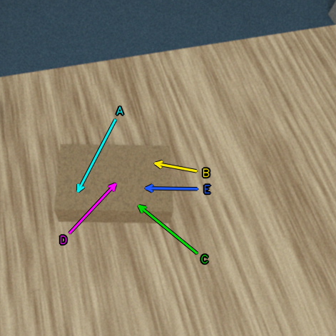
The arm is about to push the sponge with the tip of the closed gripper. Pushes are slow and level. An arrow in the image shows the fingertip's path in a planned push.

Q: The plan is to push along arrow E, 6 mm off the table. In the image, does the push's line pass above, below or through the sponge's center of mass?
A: Through it

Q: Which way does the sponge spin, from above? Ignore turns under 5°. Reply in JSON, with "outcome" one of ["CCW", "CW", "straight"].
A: {"outcome": "straight"}
